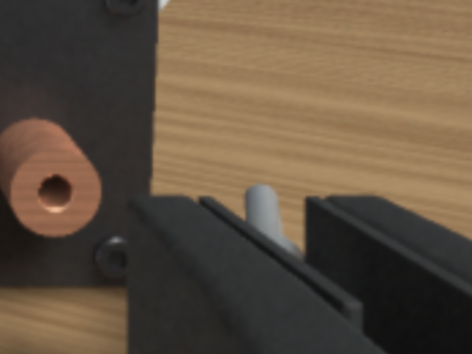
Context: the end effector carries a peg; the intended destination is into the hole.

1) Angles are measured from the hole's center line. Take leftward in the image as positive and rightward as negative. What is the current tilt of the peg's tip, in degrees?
-20.3°

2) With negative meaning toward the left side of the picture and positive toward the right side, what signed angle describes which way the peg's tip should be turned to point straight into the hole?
-20.3°

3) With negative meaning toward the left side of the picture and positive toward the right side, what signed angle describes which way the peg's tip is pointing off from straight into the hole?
+20.3°

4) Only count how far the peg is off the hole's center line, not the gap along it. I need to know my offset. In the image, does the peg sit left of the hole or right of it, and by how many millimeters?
Right of it, 25 mm

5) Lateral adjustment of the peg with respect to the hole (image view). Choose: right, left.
Left

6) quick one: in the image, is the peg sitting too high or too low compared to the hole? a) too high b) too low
a

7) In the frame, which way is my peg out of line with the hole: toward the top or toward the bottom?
top
